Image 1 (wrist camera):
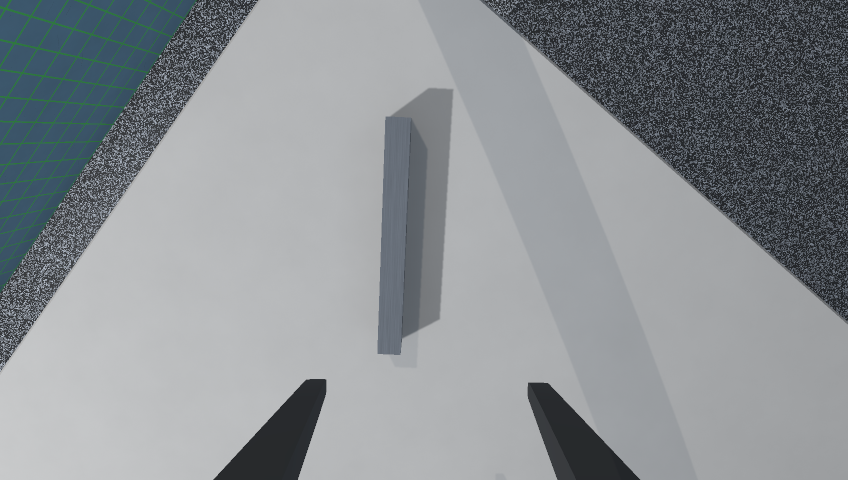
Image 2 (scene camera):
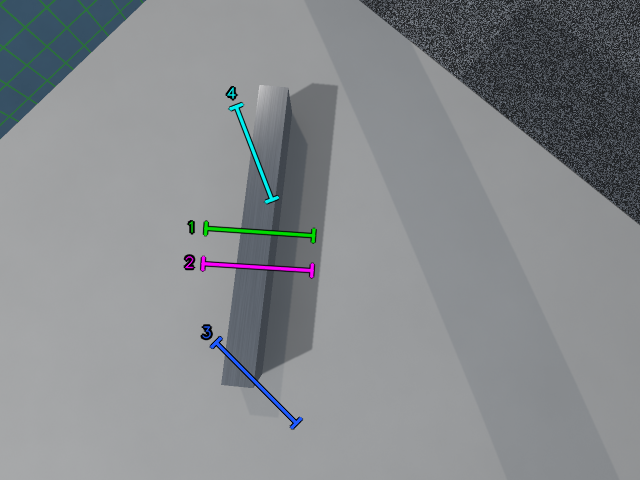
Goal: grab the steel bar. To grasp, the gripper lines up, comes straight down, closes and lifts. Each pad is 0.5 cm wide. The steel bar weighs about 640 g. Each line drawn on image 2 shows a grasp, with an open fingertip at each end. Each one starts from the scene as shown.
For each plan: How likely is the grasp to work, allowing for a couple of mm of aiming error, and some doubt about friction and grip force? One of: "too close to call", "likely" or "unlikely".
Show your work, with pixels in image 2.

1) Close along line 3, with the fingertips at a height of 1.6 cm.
Open fingertips: [216, 342] and [296, 423]
Way in: clear.
The fingers overlap it by 1.3 cm from their tips.
They meet a corner or a slope.
That's too steep for friction to hold.
Answer: unlikely

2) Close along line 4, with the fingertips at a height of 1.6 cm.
Open fingertips: [236, 106] and [271, 199]
Way in: a finger hits the steel bar at [272, 192].
Answer: unlikely
